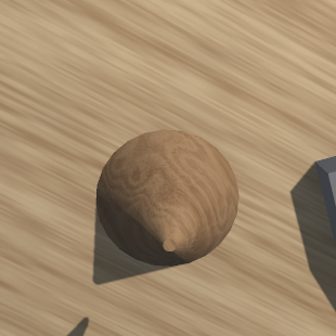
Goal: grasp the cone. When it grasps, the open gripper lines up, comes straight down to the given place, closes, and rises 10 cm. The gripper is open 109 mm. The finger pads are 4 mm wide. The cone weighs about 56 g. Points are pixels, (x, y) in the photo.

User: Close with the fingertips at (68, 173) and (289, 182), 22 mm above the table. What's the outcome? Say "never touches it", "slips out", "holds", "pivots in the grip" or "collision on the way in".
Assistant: slips out
